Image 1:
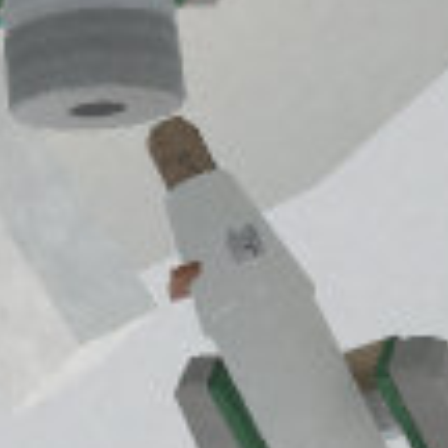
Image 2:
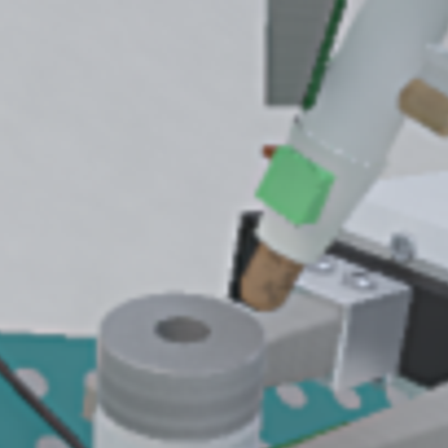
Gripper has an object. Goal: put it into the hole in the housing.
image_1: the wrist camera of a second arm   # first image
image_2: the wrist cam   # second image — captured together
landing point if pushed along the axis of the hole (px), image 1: [163, 94]
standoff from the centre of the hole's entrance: 3.8 mm
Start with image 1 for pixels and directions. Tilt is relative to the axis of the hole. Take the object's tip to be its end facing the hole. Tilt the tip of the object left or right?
Right
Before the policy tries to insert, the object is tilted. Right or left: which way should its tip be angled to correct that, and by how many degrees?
Right, 18 degrees
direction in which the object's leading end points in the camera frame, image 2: [-0.41, 0.87, 0.26]
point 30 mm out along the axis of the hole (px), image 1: [123, 386]
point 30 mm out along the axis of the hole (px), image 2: [194, 85]
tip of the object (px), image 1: [166, 127]
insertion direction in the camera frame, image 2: [-0.04, 0.95, 0.32]
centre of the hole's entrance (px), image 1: [97, 110]
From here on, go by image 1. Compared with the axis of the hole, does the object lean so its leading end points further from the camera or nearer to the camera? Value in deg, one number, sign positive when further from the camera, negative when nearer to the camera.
13
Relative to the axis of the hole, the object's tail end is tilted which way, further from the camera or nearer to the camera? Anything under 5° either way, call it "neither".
nearer
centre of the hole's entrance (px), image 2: [182, 329]
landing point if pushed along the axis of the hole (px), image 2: [255, 331]
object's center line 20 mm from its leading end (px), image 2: [334, 153]
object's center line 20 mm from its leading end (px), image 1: [251, 295]
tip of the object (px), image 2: [257, 302]
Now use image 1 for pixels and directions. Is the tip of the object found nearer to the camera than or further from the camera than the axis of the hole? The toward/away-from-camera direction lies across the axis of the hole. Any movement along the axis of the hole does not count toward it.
nearer
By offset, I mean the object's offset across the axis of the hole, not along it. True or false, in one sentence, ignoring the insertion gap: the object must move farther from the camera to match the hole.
True, it must move farther from the camera.
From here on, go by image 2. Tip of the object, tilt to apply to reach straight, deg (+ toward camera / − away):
-4°
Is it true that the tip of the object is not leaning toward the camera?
No
